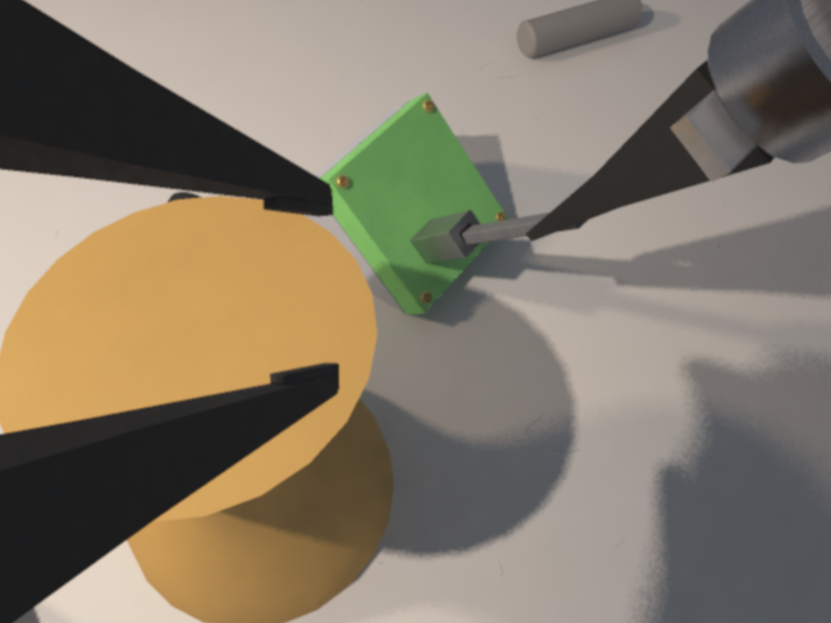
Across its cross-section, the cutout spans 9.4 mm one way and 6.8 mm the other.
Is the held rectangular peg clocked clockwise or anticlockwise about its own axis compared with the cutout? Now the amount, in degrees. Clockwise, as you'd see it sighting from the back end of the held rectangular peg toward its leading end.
7° clockwise
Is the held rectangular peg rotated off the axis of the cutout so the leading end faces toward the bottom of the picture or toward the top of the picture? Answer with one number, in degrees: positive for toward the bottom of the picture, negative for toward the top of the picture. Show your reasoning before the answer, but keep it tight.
Leading end at (470, 235)
30 mm back along its center line: (518, 227)
If it were straight, that would be at (516, 225)
The difference has a component of 2.1 px toward the bottom of the picture
At about 2.36 px/mm, that's 2.1 / 2.36 = 0.9 mm
Its back end leans asin(0.9 / 30) = 2° that way, so its leading end points toward the top of the picture
Answer: -2
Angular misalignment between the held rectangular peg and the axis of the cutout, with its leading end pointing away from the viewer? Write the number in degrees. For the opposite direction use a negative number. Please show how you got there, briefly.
If it were straight, the held rectangular peg would be seen about 41° from end-on
It's seen about 43° from end-on
Its back end leans 43 - 41 = 2° away from the viewer, so its leading end points toward the viewer
Answer: -2
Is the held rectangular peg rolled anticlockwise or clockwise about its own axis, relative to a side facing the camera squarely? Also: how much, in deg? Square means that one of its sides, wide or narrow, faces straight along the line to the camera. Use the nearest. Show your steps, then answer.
Across its leading end, its midline runs from (467, 229) to (473, 240)
Square to the camera, that would run from (469, 228) to (471, 241)
So it's rolled about 23° anticlockwise
Answer: 23° anticlockwise
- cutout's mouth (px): (468, 233)
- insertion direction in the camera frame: [-0.53, 0.05, 0.85]
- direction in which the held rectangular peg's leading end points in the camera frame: [-0.56, 0.03, 0.83]
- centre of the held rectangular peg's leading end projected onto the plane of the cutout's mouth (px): (469, 235)
